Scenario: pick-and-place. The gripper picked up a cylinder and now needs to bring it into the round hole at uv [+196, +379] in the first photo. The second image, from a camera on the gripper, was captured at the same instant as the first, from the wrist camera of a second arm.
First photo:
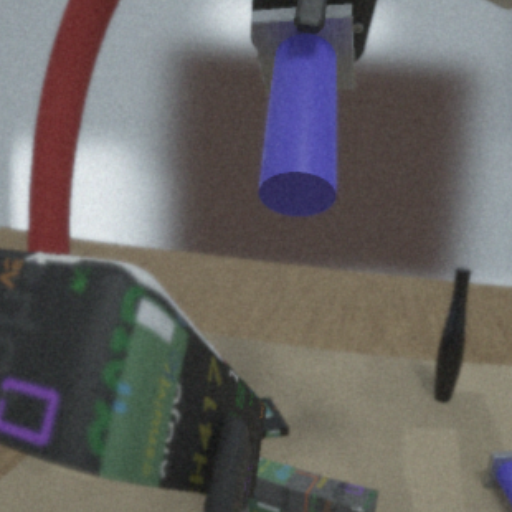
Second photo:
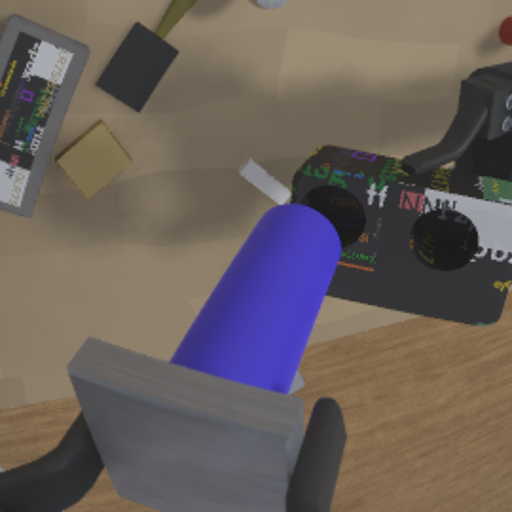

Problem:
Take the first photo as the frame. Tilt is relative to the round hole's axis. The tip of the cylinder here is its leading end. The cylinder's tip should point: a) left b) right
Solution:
a
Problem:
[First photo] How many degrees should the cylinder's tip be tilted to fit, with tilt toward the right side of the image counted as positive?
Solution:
-5°
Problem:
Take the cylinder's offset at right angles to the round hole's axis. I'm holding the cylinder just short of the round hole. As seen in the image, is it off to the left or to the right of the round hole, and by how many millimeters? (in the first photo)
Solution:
To the right, 14.2 mm
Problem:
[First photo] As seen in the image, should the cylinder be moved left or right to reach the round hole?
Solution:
Left
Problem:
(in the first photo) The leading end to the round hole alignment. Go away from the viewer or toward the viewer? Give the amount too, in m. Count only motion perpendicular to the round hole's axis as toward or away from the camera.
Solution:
0.0068 m away
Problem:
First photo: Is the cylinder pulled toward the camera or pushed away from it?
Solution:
pulled
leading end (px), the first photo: [297, 195]
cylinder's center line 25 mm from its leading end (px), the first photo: [301, 120]
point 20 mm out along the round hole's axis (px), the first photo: [214, 294]
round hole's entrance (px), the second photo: [331, 217]
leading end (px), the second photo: [297, 243]
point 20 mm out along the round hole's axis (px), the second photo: [314, 248]
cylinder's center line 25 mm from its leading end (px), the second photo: [259, 318]
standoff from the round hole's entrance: 0.0465 m
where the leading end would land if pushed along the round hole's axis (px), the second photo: [345, 170]
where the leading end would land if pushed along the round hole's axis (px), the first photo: [266, 386]
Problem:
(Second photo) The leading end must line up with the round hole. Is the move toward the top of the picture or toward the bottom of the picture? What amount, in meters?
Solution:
0.0148 m down
